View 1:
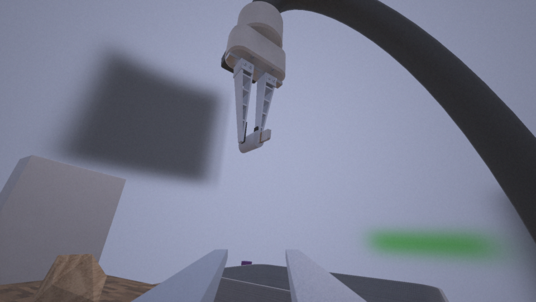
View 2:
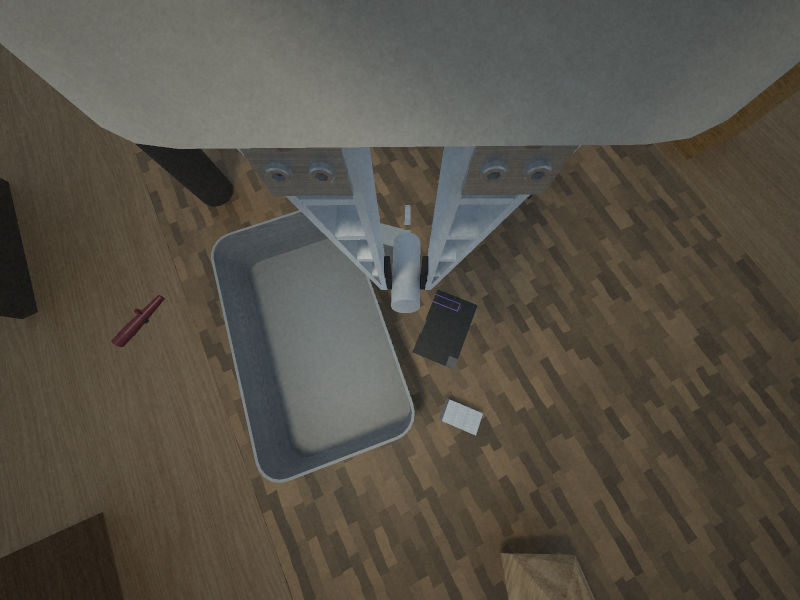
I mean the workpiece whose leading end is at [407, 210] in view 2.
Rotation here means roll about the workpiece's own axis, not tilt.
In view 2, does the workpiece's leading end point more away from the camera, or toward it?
away
